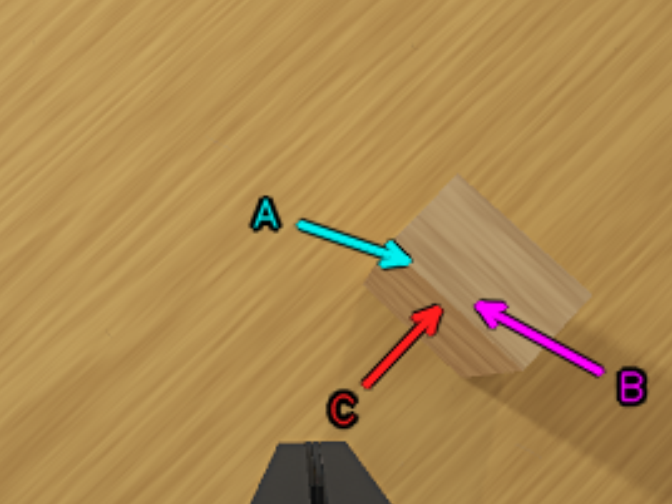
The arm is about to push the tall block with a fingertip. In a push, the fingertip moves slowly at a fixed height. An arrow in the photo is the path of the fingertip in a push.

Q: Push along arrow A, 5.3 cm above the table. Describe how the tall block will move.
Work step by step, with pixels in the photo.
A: The push goes from [301, 224] to [405, 260].
In the photo, it goes mostly right.
The center of mass is at [459, 288]. Projected to the push's height, it's at [472, 280].
The push's line passes through the center of mass.
Pushing right, through the center of mass, slides it with almost no turn.
Answer: It slides along with almost no turn.
